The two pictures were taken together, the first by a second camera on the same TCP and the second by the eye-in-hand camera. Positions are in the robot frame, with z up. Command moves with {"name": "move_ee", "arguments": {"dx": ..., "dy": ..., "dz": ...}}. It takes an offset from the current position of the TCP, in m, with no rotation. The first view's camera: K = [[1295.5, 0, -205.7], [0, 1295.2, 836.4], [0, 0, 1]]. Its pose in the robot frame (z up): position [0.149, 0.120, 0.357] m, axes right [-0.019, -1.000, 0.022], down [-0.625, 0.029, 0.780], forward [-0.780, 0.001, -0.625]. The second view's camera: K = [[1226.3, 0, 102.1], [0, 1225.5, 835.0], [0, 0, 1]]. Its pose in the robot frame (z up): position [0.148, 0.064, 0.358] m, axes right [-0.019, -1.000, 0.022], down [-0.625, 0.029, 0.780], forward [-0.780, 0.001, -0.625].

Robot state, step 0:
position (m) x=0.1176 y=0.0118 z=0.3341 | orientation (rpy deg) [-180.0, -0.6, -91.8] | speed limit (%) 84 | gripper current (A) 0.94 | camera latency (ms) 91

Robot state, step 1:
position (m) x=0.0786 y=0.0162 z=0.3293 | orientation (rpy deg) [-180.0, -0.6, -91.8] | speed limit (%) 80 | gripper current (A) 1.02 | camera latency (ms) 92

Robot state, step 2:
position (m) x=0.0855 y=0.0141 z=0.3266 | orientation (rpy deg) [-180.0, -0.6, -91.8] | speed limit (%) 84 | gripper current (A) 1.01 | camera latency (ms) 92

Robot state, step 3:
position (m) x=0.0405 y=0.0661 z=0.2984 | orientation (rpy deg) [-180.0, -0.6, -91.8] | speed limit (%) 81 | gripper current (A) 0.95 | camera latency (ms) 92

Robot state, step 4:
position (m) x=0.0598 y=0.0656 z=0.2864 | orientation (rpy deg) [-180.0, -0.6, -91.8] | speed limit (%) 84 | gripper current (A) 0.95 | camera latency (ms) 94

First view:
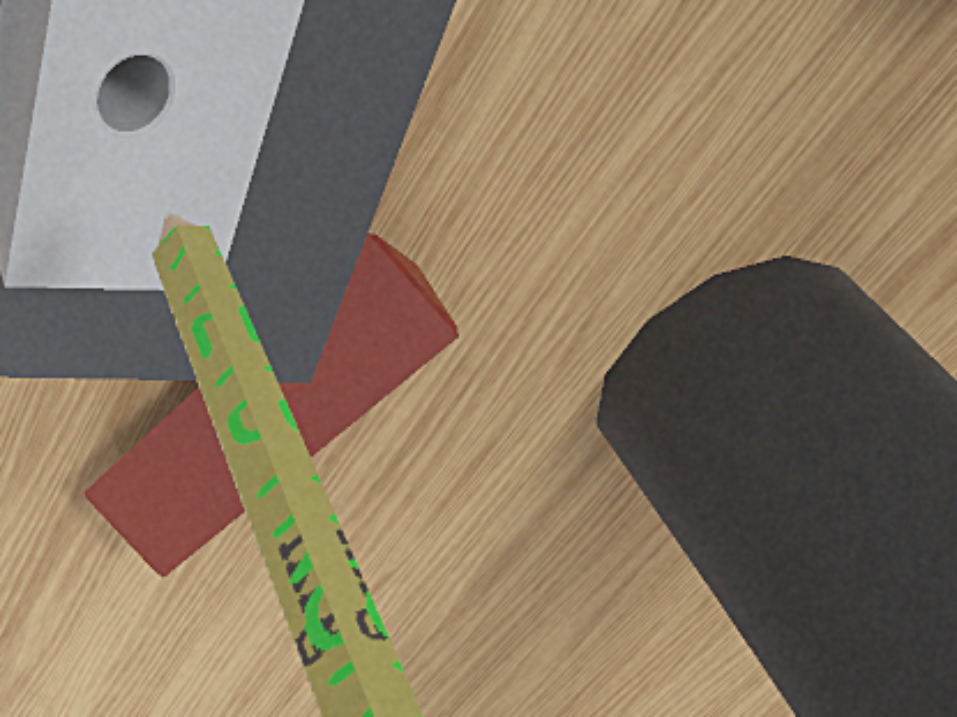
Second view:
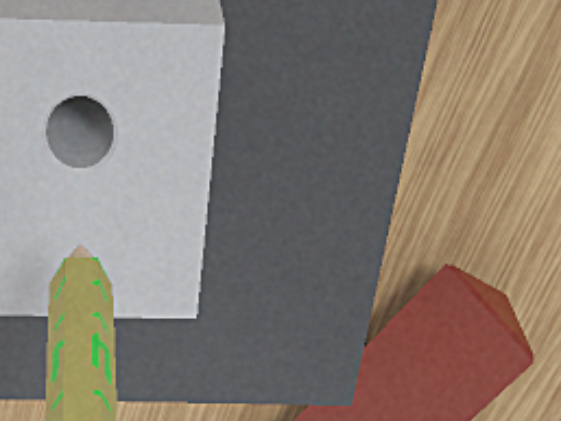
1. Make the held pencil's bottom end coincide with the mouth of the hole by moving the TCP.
{"name": "move_ee", "arguments": {"dx": 0.0034, "dy": -0.0003, "dz": -0.0312}}
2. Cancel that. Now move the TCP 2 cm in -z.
{"name": "move_ee", "arguments": {"dx": 0.0000, "dy": 0.0000, "dz": -0.0200}}
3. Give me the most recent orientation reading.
[-180.0, -0.6, -91.8]
